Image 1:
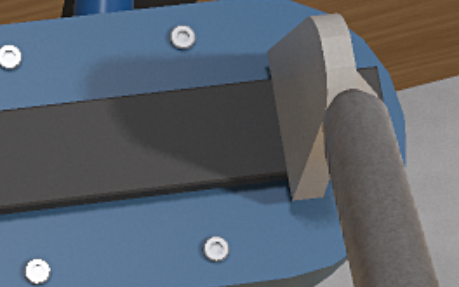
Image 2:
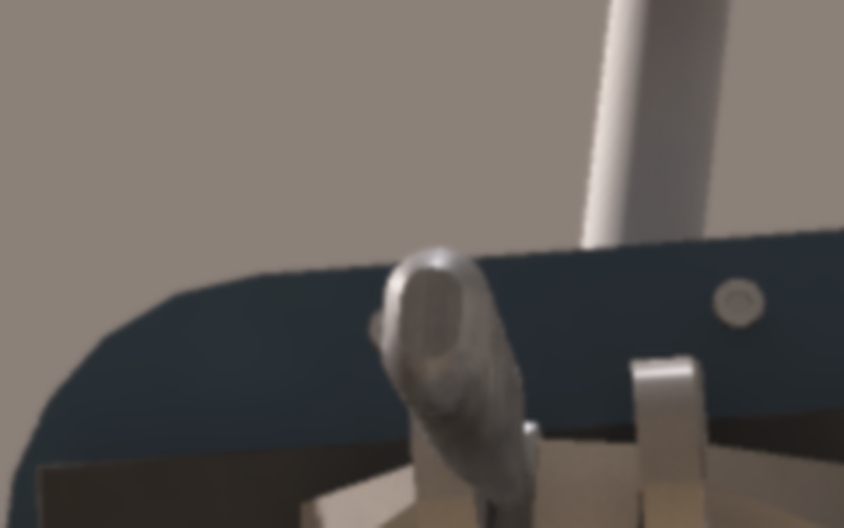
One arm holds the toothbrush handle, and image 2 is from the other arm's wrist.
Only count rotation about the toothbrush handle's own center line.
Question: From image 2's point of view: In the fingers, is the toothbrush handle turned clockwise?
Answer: Yes
